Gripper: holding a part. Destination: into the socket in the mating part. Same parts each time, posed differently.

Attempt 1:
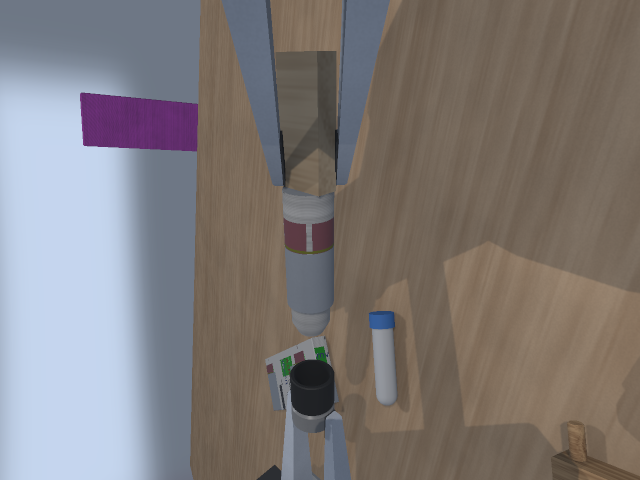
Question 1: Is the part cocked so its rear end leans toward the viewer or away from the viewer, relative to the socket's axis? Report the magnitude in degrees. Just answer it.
0 degrees

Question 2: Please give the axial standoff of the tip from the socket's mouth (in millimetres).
20.8 mm

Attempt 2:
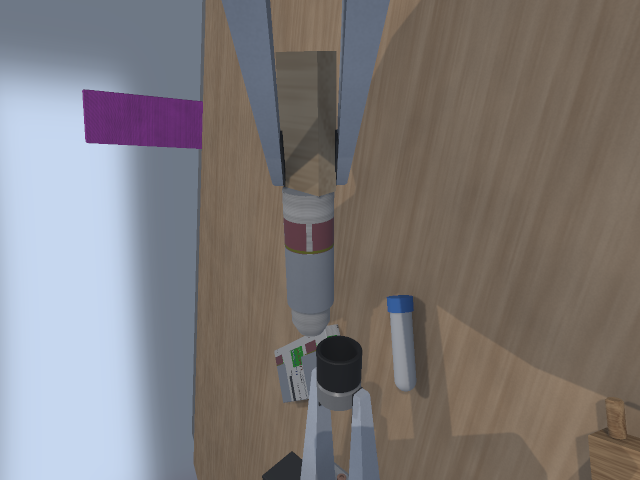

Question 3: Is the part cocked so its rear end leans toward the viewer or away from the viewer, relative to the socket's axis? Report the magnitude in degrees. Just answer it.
0 degrees

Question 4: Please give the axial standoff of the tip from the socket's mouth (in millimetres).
8.4 mm

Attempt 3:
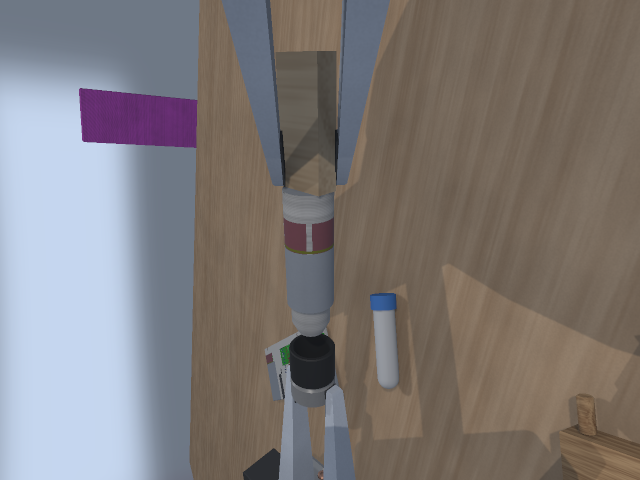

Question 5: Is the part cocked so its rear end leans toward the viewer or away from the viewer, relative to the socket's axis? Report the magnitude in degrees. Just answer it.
0 degrees

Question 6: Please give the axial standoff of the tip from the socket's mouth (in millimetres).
7.5 mm

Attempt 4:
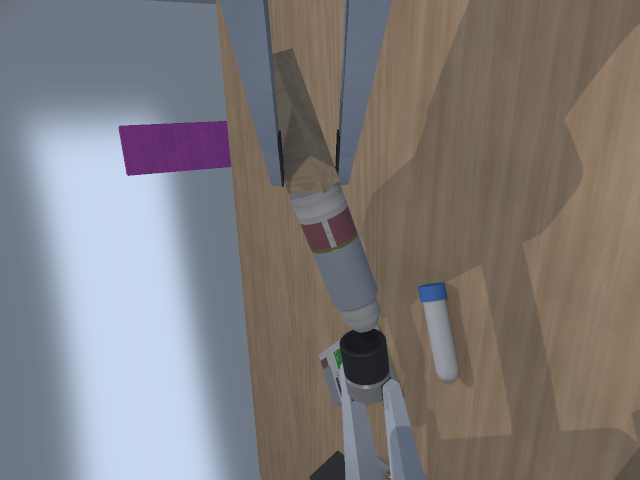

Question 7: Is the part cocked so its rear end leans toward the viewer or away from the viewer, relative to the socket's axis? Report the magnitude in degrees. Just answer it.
Away, 1 degree

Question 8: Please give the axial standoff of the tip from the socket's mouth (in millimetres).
7.3 mm

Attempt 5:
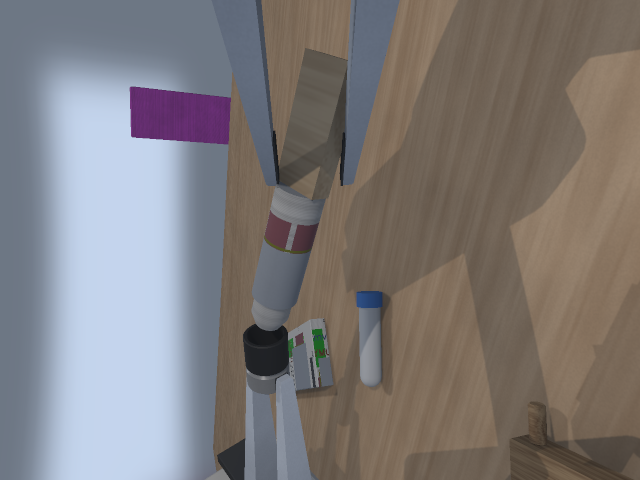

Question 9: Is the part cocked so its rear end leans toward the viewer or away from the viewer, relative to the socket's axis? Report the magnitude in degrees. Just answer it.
Toward, 4 degrees

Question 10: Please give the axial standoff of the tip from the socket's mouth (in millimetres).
7.7 mm

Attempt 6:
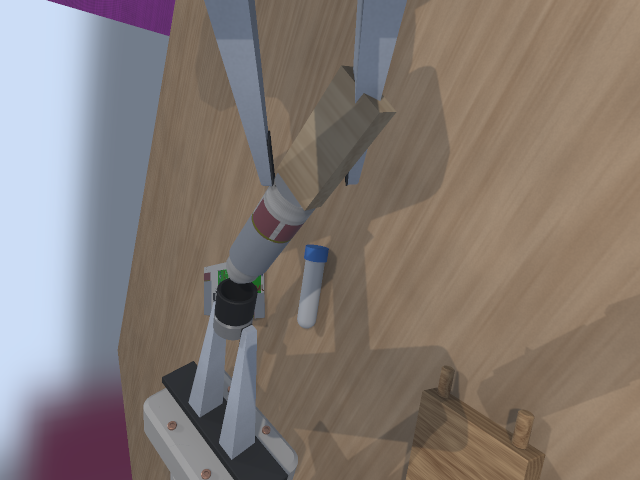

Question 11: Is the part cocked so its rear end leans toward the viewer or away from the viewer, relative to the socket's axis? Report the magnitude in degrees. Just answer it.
Toward, 16 degrees

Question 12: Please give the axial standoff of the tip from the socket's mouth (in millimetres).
12.1 mm

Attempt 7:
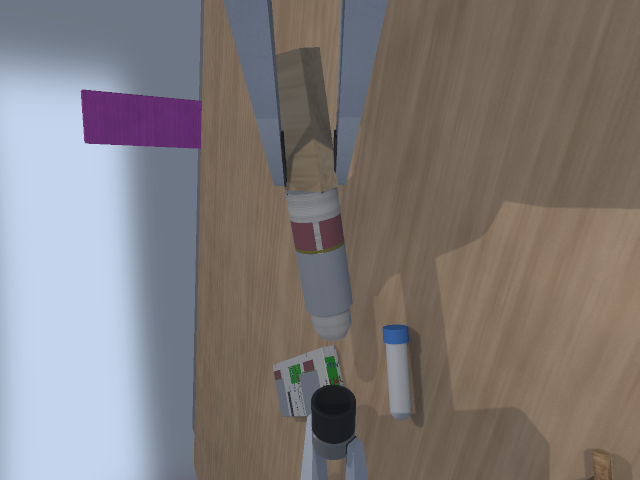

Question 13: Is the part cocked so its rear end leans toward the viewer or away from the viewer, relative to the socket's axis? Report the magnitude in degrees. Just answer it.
Away, 5 degrees

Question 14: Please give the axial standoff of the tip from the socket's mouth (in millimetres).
29.9 mm
